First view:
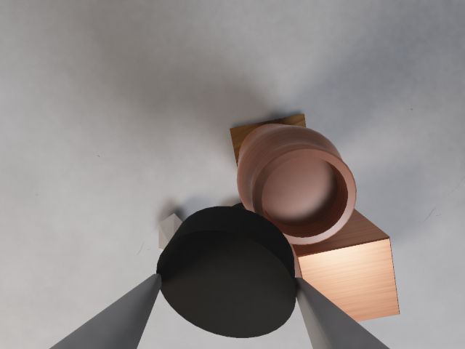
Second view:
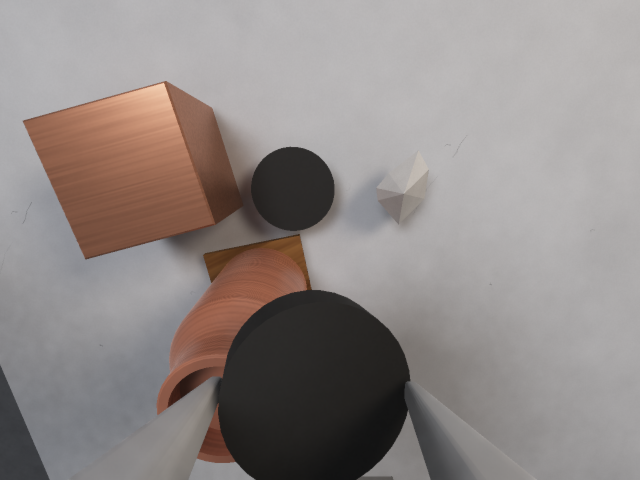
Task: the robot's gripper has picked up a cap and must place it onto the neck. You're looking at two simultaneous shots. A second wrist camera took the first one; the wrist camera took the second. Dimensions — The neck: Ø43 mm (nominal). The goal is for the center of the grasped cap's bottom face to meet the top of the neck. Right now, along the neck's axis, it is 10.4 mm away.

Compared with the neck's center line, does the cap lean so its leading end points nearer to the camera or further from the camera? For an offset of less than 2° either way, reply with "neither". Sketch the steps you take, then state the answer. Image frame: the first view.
Leading end at (231, 258)
10 mm back along its center line: (225, 278)
If it were straight, that would be at (230, 274)
The difference has a component of 3.3 px further from the camera
At about 2.5 px/mm, that's 3.3 / 2.5 = 1.3 mm
Its tail end leans asin(1.3 / 10) = 7° that way, so its leading end points nearer to the camera
Answer: nearer
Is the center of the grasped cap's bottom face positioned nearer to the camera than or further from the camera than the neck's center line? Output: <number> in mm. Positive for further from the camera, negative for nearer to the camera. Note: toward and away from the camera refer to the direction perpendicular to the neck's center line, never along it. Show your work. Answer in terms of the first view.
The first view: leading end at (231, 258), neck at (304, 198)
The second view: leading end at (310, 372), neck at (221, 412)
Let g be the gap along the axis, d the offset away from the first view's camera, and s the offset to the right in the first view
s ≈ -34.3 mm
In the first view it looks 2.5 mm out along the axis: 0.4 g + 0.83 d + 0.38 s = 2.5
In the second view it looks -15.7 mm out along the axis: 0.68 g - 0.61 d + 0.41 s = -15.7
Solving: g = 10.0 mm, d = 13.9 mm
Answer: 13.9
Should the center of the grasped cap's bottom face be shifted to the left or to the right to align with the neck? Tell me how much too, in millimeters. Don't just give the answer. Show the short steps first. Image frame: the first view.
Leading end at (231, 258), neck at (304, 198)
Gap along the axis ≈ 10.4 mm
Pushed straight on, it lands at (232, 245)
Its miss has a component of 80.8 px to the left
Scale that way ≈ 2.35 px/mm
Offset = 80.8 / 2.35 = 34.4 mm
Answer: right, 34.4 mm
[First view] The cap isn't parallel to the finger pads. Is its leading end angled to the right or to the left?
right
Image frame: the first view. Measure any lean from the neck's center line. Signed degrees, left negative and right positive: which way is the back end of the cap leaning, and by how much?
-11°
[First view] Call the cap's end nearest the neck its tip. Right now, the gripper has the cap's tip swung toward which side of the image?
Right
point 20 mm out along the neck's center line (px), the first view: (319, 218)
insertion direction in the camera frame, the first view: [0.04, -0.22, 0.97]
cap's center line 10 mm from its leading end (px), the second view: (316, 389)
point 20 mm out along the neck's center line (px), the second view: (202, 466)
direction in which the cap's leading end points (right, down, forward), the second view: [-0.20, -0.05, 0.98]
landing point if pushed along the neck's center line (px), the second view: (309, 352)
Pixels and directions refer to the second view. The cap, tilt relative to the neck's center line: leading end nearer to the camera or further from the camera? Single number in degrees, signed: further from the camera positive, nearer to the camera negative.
12
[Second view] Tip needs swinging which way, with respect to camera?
Toward the camera.
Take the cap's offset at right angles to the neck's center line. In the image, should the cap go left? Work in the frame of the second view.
Yes
